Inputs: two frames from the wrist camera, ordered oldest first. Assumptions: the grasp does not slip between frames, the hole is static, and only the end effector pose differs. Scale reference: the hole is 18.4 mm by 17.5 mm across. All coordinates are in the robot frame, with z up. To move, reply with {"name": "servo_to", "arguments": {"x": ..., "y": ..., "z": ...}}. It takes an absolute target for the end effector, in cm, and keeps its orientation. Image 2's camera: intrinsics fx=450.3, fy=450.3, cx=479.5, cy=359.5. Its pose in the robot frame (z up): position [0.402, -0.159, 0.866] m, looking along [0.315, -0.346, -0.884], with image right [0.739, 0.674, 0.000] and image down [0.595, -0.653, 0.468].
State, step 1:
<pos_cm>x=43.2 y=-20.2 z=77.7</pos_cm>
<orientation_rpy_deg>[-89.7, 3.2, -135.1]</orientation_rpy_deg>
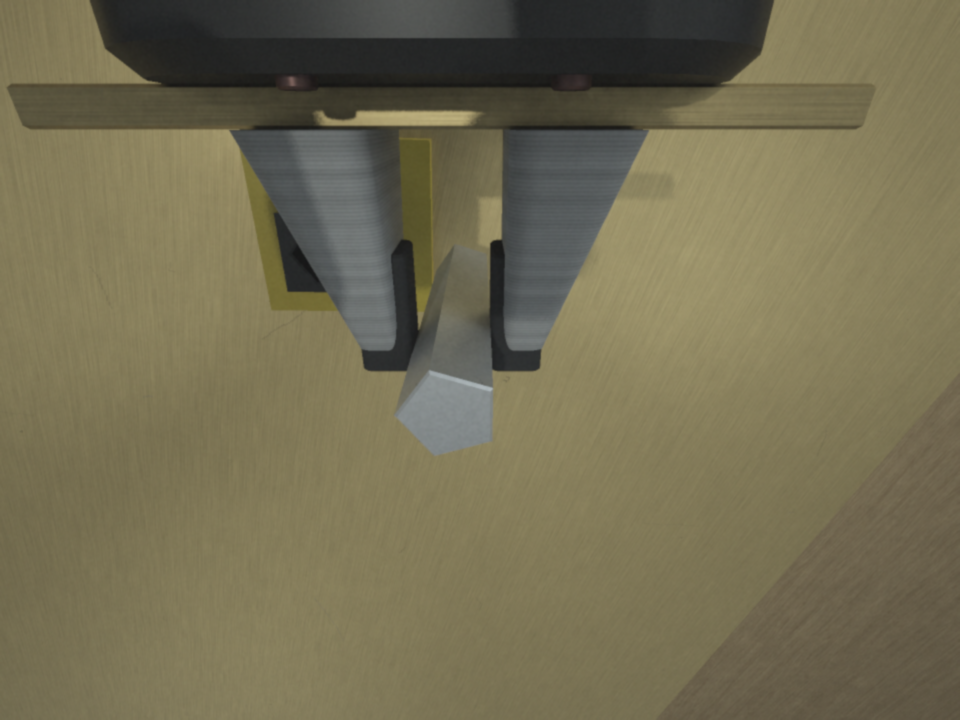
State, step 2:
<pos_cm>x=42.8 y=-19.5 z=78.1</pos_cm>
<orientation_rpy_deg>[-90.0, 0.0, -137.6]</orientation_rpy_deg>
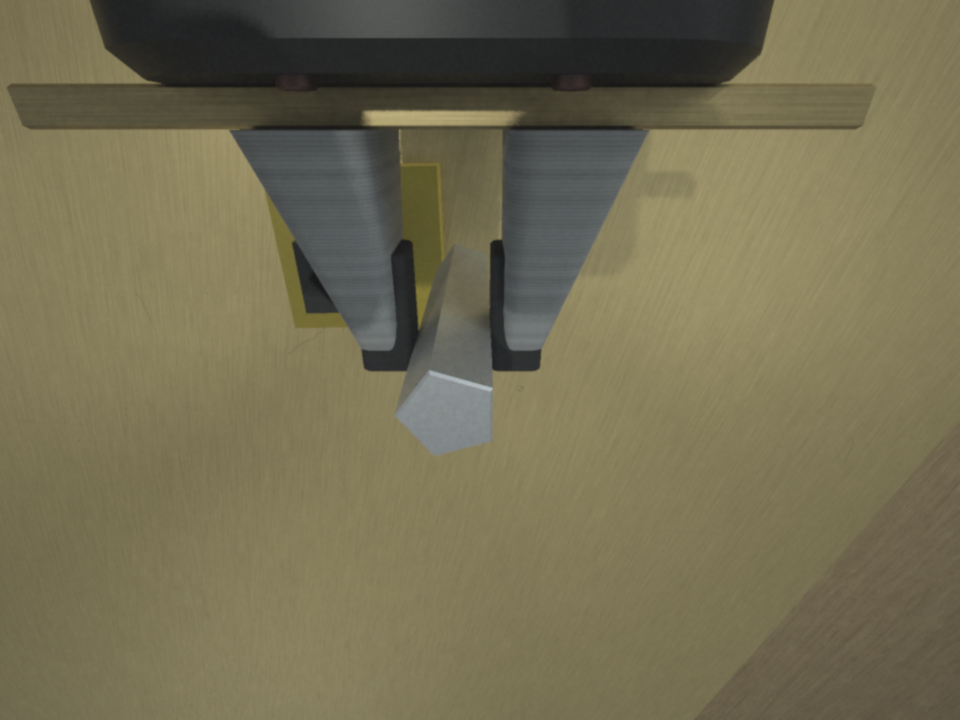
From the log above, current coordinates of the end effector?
x=42.8 y=-19.5 z=78.1
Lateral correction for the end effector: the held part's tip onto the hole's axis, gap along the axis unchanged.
{"name": "servo_to", "arguments": {"x": 40.0, "y": -22.9, "z": 78.1}}
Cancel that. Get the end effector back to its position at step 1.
{"name": "servo_to", "arguments": {"x": 43.2, "y": -20.2, "z": 77.7}}
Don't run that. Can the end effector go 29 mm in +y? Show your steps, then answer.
Now at x=42.8 y=-19.5 z=78.1
Move by x=0.0 y=2.9 z=0.0
x: 42.8 + 0.0 = 42.8
y: -19.5 + 2.9 = -16.6
z: 78.1 + 0.0 = 78.1
Final answer: {"name": "servo_to", "arguments": {"x": 42.8, "y": -16.6, "z": 78.1}}
